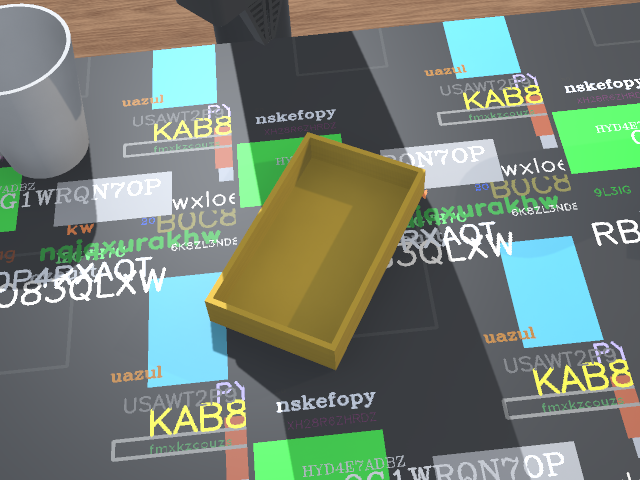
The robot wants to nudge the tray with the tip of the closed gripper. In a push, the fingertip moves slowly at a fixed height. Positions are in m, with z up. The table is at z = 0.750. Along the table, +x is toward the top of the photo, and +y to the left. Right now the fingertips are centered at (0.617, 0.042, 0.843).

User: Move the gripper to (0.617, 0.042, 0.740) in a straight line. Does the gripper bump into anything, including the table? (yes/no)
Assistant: yes
